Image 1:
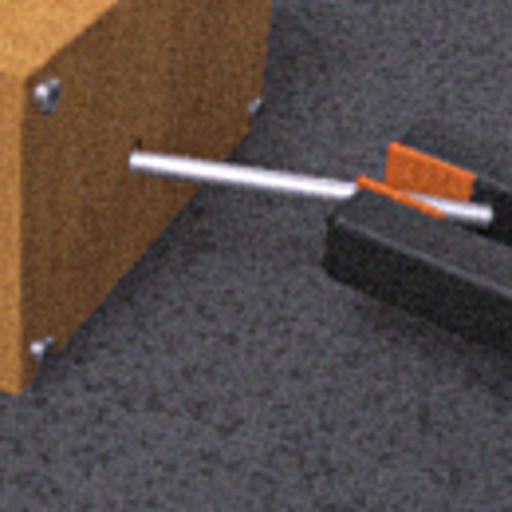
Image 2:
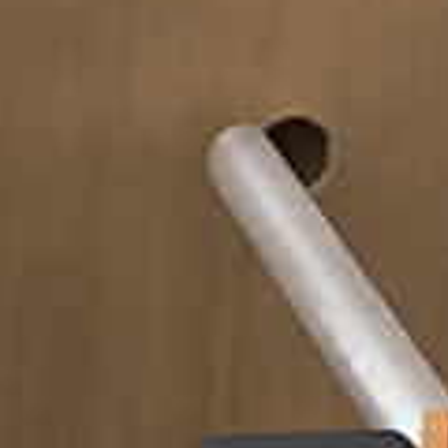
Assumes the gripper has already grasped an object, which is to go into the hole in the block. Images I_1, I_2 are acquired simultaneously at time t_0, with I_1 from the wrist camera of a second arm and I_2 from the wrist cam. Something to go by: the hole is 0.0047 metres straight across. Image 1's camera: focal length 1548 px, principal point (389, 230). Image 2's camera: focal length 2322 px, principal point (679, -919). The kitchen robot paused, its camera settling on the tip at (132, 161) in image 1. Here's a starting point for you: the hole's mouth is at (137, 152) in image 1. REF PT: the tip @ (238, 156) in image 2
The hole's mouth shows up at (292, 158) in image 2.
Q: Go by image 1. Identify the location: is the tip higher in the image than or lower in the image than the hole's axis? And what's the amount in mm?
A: Lower, 1.6 mm

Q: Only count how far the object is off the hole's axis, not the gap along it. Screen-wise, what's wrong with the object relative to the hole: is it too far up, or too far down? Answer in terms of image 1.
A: It's too far down on the screen.

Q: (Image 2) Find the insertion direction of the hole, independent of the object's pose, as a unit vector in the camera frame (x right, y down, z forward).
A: [-0.18, -0.01, 0.98]

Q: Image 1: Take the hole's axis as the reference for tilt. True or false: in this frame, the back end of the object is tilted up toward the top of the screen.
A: True

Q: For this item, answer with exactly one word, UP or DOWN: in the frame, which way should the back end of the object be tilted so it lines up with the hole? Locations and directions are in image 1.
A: DOWN

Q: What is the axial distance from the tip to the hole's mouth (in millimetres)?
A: 0.8 mm

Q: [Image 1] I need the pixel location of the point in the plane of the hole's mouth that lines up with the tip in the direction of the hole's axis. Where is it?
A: (128, 159)

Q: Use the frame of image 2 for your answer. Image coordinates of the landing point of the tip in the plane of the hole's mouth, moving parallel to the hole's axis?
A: (238, 150)

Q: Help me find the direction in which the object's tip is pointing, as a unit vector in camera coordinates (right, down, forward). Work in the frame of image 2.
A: [-0.47, -0.05, 0.88]

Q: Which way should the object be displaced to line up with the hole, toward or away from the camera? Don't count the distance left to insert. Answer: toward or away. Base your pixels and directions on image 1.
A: away

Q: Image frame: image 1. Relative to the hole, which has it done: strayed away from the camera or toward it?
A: toward

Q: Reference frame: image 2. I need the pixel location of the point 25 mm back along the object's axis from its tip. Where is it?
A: (383, 372)

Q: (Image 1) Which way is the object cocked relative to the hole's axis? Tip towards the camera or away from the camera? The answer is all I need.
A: Towards

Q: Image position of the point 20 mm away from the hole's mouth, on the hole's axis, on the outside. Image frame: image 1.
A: (247, 189)

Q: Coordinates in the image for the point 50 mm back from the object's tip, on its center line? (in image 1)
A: (432, 208)

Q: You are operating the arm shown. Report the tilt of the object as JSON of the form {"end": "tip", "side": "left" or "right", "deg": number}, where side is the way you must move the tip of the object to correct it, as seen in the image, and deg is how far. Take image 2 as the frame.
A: {"end": "tip", "side": "right", "deg": 17.6}

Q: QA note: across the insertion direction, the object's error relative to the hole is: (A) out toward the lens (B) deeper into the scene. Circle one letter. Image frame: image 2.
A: A
